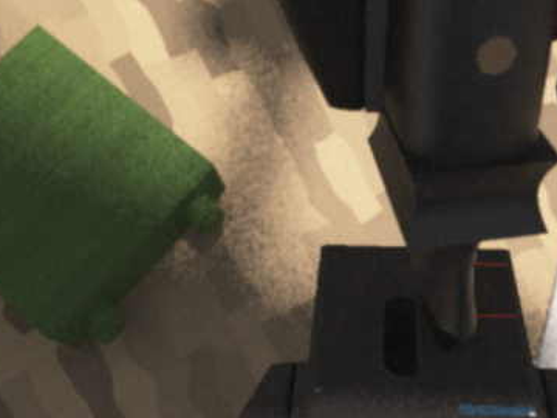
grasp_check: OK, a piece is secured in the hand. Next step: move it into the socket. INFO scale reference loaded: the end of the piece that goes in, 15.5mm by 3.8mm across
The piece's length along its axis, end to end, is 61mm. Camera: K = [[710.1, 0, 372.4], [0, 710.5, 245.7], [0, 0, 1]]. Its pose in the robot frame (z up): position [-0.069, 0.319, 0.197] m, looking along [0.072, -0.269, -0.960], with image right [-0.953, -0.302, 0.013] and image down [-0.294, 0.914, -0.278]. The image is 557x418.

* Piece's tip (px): (438, 325)
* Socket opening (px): (401, 334)
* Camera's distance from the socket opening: 11.7 cm
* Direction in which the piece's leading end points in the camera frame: [0.00, 0.78, 0.63]
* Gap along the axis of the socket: 0 mm
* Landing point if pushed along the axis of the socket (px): (437, 327)
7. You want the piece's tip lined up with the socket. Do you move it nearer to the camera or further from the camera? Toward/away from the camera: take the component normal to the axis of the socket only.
Nearer
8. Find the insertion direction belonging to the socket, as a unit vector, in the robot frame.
[-0.16, 0.54, -0.83]
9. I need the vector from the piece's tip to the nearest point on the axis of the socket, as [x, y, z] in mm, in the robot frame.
[5.3, 3.1, 1.0]
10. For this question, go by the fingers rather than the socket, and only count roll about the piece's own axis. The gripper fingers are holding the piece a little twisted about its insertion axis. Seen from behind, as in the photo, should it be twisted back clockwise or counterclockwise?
Clockwise
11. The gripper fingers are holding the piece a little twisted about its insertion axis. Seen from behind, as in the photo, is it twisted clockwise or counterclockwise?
Counterclockwise
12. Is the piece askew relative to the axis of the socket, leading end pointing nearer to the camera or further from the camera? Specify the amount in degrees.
1° nearer
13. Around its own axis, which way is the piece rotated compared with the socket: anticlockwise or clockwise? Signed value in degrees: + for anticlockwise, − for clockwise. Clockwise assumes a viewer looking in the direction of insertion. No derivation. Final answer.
12
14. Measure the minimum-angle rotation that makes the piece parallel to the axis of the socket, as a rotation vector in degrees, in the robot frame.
[-1, -1, -1]
